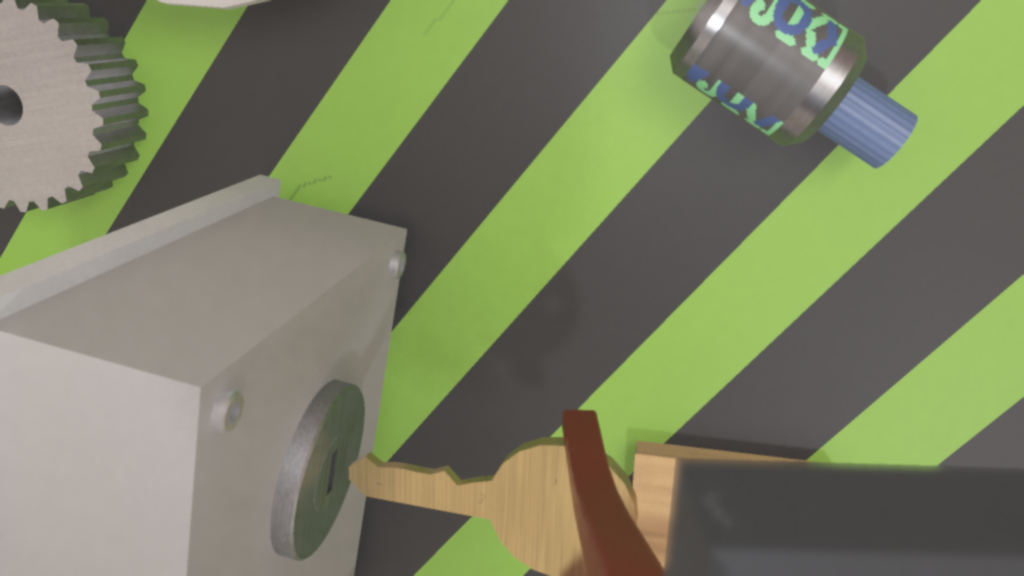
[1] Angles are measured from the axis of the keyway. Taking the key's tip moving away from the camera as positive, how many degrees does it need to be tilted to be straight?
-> -8°
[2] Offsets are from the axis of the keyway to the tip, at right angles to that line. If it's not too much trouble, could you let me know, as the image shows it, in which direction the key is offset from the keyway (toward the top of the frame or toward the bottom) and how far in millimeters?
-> Toward the top of the frame, 1.1 mm
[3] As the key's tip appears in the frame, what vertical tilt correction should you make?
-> Tip tilted up
